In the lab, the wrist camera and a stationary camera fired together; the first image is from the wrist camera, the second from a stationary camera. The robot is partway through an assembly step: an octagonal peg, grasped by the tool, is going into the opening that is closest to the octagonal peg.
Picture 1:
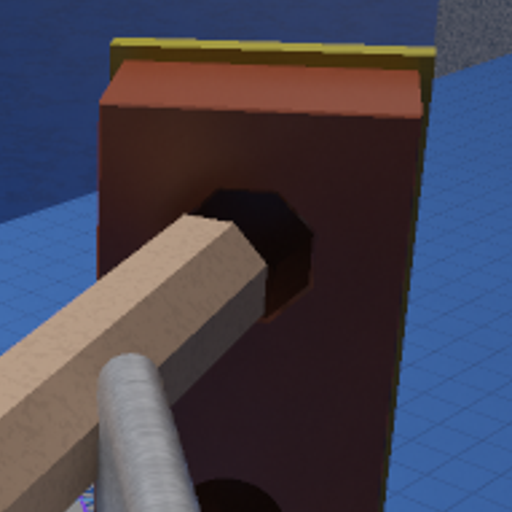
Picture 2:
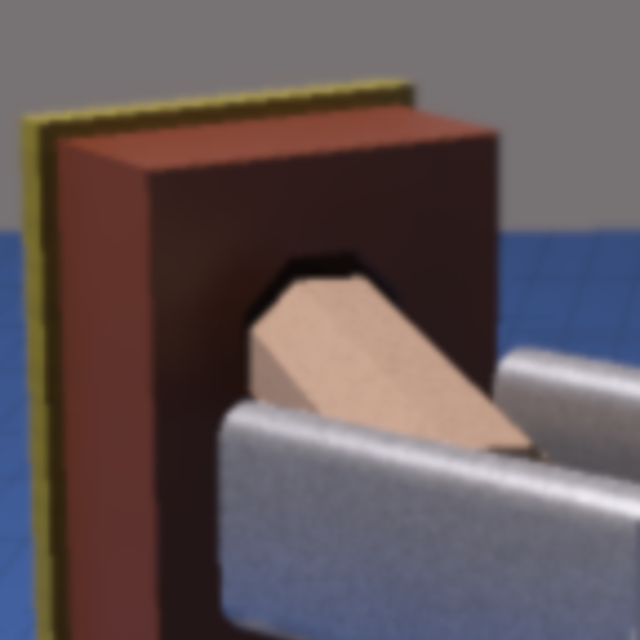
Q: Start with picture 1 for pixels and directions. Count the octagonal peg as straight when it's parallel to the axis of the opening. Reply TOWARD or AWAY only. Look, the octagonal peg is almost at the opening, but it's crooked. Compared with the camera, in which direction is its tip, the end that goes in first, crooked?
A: TOWARD
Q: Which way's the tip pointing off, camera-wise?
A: Toward the camera.
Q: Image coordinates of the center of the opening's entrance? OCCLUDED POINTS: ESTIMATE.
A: [244, 256]
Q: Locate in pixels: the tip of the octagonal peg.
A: [205, 278]
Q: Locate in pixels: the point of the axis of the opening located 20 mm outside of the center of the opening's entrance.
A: [231, 312]
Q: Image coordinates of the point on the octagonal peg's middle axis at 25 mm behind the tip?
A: [126, 348]
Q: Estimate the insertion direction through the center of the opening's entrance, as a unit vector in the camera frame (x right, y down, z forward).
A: [0.23, -0.44, 0.87]
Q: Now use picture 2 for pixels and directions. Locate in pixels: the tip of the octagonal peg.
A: [330, 357]
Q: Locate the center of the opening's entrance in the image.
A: [324, 340]
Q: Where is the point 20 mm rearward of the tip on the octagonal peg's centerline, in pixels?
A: [366, 397]
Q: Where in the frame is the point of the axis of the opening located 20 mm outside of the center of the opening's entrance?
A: [411, 372]
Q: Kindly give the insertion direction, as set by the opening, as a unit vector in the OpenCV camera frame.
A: [-0.35, -0.26, 0.90]
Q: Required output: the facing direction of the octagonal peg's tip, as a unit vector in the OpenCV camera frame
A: [-0.06, -0.29, 0.95]
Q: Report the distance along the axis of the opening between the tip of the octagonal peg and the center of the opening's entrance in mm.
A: 10 mm
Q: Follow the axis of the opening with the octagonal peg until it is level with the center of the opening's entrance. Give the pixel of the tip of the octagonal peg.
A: [288, 341]
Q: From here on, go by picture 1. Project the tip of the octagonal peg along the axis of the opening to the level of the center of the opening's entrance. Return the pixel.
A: [212, 252]
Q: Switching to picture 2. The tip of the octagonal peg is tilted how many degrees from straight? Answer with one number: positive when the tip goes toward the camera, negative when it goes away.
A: -15°
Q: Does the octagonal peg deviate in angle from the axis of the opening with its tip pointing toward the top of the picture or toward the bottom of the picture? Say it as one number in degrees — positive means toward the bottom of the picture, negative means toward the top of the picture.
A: -7
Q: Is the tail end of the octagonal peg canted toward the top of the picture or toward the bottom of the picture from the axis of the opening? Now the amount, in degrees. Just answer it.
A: 7 degrees down
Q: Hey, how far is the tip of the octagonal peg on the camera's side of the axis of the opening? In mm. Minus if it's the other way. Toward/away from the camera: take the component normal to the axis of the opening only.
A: 4
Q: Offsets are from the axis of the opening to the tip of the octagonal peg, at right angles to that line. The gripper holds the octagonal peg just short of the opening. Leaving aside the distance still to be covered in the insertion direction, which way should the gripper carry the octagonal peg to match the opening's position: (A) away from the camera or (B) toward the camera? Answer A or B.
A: A
